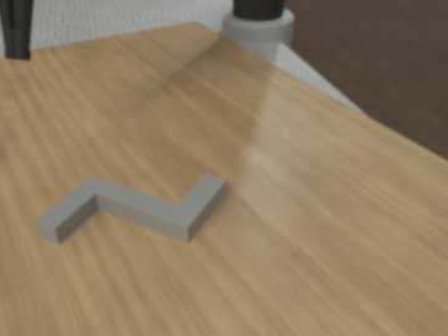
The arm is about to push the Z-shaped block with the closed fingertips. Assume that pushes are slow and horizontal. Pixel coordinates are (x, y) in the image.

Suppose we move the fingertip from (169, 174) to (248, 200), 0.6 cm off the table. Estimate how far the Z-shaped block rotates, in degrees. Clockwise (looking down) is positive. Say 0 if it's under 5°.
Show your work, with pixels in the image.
In the image, it goes mostly right.
The center of mass is at (137, 207).
The push's line passes above the center of mass.
Pushing right, above the center of mass, turns it clockwise.
Answer: 25
